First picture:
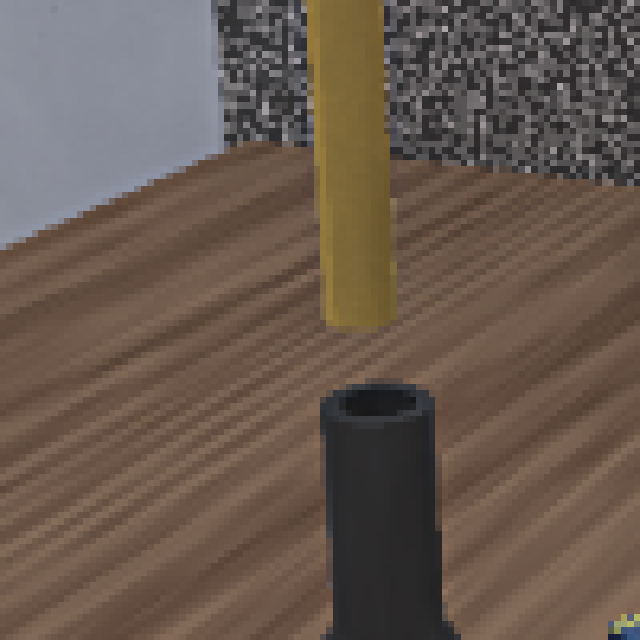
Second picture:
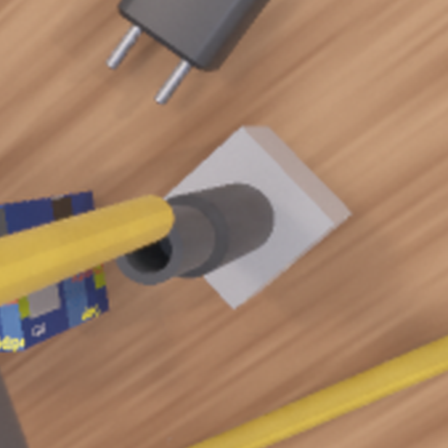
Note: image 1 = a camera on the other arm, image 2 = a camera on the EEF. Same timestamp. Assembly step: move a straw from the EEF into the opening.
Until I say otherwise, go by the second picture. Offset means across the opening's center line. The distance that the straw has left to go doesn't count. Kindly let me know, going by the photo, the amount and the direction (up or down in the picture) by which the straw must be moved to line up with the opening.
Down, 8 mm
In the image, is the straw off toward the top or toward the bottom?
Top
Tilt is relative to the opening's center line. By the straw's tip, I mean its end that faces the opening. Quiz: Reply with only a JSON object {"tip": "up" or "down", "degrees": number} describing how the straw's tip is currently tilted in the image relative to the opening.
{"tip": "up", "degrees": 2}
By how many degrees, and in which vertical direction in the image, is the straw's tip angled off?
2° up
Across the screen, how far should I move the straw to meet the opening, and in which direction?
4 mm to the left
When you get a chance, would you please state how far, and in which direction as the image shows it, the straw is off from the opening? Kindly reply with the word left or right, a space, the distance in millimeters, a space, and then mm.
right 4 mm
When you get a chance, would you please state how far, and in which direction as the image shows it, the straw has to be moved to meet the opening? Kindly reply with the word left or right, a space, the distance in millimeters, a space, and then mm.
left 4 mm
